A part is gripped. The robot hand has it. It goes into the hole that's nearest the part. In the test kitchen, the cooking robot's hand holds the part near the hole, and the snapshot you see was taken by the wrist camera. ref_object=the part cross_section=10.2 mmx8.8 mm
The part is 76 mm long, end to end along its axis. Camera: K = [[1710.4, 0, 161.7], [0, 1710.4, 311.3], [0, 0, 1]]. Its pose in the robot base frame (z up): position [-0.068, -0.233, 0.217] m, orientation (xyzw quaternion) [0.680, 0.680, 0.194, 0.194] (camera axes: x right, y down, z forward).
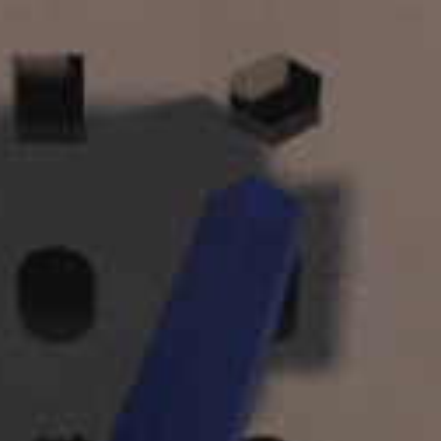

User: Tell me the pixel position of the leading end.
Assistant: (254, 220)

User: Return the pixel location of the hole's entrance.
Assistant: (274, 100)

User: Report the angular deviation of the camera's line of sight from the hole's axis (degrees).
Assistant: 25°

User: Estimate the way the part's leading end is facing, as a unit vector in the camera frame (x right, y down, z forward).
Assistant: [0.19, -0.47, 0.86]

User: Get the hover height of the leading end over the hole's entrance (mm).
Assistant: 27.8 mm

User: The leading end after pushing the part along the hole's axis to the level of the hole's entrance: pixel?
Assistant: (243, 101)

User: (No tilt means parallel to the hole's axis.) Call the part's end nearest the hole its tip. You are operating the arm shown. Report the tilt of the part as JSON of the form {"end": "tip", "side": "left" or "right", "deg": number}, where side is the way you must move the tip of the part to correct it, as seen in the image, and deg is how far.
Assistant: {"end": "tip", "side": "left", "deg": 10}

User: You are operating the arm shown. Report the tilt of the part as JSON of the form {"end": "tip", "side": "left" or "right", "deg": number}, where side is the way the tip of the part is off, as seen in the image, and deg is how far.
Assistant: {"end": "tip", "side": "right", "deg": 10}

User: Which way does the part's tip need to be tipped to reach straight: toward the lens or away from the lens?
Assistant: Toward the lens, by 5°.

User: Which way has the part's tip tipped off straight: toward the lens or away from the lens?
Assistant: Away from the lens, by 5°.

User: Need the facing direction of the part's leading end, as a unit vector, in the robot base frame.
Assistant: [0.06, 0.19, -0.98]

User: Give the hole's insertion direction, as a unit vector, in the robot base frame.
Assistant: [0.00, 0.00, -1.00]

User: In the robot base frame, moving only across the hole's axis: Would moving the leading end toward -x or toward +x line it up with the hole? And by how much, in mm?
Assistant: -x, 0.1 mm

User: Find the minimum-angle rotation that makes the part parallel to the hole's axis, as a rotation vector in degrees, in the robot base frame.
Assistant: [-11, 3, 0]

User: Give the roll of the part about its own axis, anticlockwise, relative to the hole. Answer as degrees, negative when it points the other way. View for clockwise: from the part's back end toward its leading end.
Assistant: 0
